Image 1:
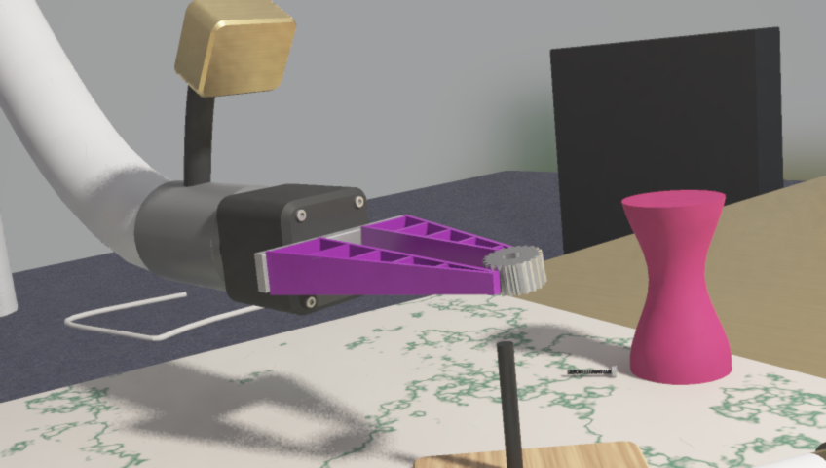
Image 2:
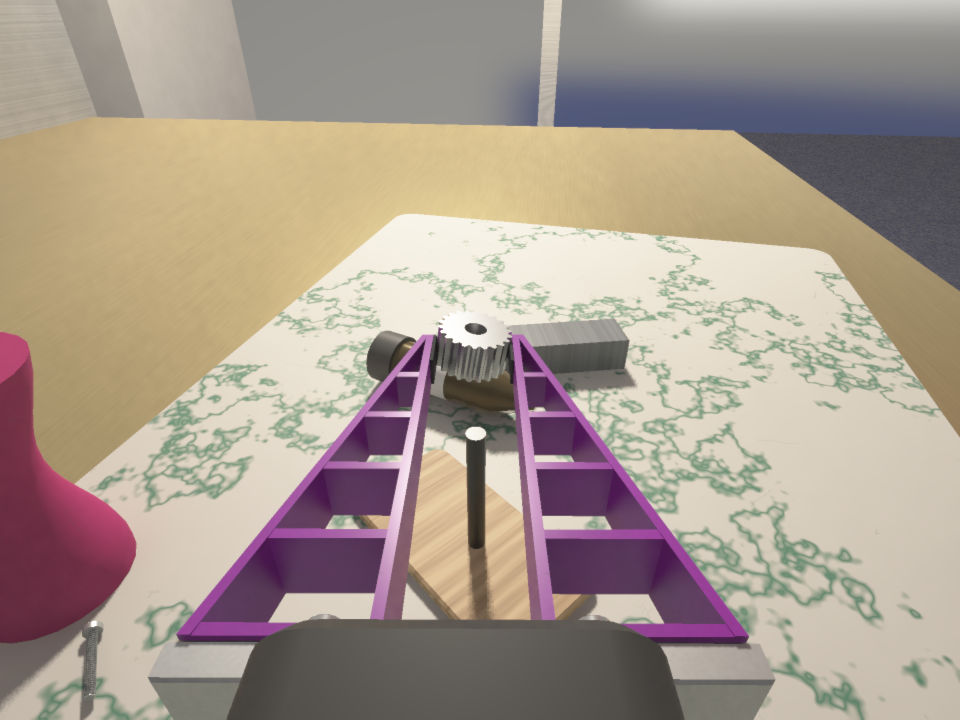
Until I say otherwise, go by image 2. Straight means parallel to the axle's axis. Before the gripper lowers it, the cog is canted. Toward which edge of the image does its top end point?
Right

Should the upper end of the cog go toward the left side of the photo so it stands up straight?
Yes

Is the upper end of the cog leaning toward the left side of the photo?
No

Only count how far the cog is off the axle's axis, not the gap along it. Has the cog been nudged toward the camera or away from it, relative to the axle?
Away from it

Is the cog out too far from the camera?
Yes

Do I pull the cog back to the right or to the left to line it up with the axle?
right
